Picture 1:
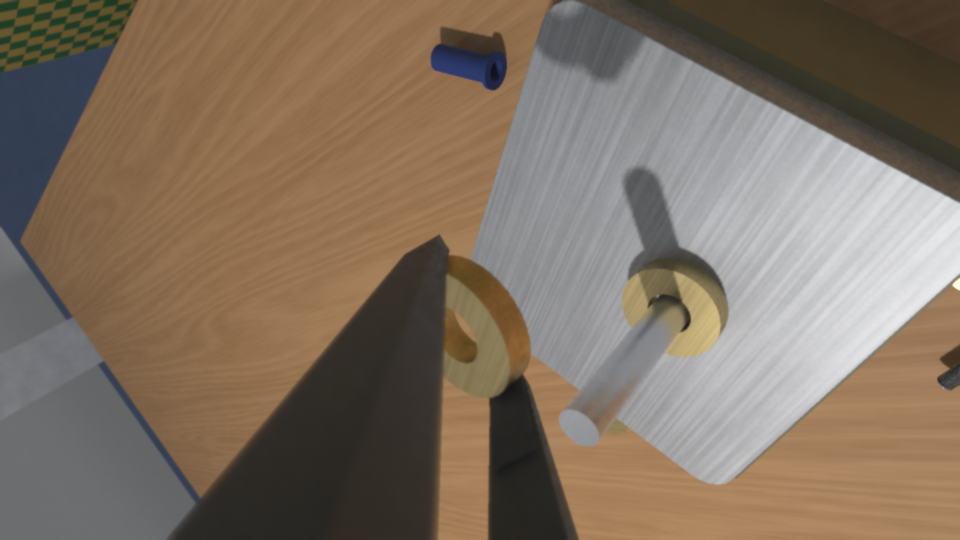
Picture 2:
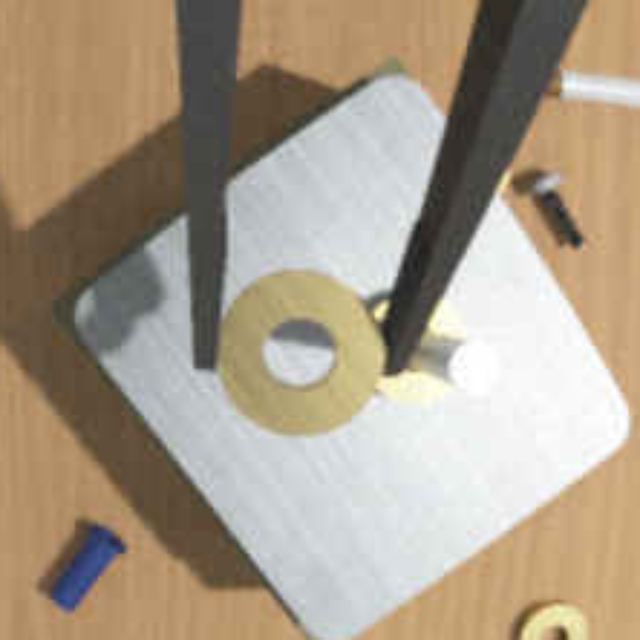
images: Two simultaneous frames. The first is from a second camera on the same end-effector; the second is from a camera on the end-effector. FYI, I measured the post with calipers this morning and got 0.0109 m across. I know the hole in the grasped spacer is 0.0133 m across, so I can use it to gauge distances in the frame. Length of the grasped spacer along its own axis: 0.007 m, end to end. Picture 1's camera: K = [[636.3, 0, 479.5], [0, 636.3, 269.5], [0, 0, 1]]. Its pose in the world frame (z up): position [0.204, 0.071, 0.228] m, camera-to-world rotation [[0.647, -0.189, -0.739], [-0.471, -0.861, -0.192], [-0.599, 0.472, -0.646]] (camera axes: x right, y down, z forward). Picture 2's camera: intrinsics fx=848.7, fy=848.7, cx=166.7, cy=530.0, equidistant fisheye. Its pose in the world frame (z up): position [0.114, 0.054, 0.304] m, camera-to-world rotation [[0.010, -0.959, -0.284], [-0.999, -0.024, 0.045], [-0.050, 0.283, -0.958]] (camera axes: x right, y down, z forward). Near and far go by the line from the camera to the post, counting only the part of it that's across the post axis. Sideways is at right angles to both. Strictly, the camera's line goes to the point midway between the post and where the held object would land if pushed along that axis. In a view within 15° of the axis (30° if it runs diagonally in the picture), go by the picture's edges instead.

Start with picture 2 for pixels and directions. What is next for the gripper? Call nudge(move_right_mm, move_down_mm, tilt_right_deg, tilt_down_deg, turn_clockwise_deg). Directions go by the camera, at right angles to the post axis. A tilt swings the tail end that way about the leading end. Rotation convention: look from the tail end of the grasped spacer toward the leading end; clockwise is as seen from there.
nudge(38.5, 3.3, 3, -5, 0)
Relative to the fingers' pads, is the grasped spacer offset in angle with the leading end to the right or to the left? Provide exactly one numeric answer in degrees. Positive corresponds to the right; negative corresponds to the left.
5.7
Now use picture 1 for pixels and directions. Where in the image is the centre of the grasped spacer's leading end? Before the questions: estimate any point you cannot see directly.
[475, 319]
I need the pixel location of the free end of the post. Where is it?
[578, 428]
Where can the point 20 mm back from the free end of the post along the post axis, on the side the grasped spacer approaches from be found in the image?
[532, 486]
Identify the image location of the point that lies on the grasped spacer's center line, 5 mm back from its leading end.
[459, 331]
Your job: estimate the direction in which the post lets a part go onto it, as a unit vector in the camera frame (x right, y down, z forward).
[0.60, -0.47, 0.65]
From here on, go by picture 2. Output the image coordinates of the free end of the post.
[475, 368]
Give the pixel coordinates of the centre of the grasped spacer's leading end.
[298, 349]
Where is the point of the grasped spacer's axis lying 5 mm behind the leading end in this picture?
[300, 353]
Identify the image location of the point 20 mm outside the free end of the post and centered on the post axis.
[508, 379]
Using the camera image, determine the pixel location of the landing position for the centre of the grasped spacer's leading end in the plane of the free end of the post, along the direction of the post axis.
[291, 344]
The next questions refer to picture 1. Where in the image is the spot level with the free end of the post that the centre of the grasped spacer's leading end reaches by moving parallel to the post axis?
[512, 287]
